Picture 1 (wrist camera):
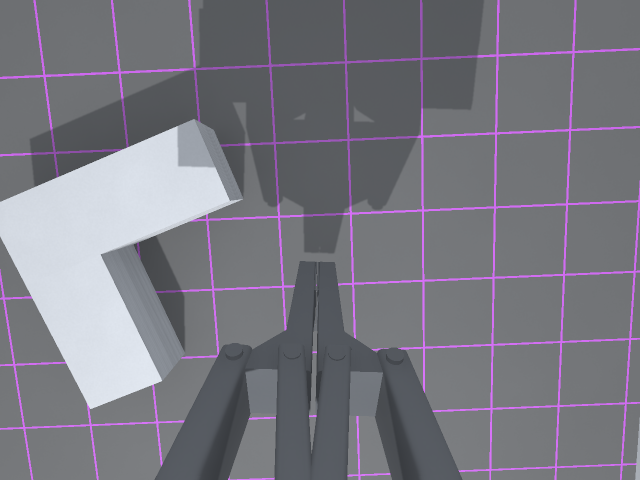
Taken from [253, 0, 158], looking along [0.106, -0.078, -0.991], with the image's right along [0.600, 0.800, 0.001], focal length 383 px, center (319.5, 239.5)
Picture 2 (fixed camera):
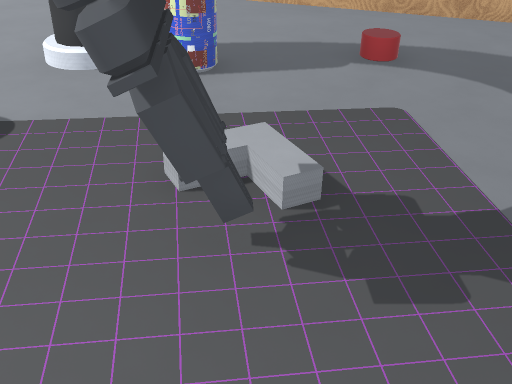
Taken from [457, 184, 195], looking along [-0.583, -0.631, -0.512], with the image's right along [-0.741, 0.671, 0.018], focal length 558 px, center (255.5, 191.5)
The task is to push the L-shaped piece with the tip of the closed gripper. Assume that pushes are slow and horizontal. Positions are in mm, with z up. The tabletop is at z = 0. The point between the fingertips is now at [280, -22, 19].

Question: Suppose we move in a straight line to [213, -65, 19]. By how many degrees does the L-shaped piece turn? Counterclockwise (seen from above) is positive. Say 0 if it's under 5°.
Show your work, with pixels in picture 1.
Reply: The push goes from [316, 282] to [110, 208].
In picture 1, it goes mostly left.
The center of mass is at [120, 251]. Projected to the push's height, it's at [109, 254].
The push's line passes above the center of mass.
Pushing left, above the center of mass, turns it counterclockwise.
Answer: 31
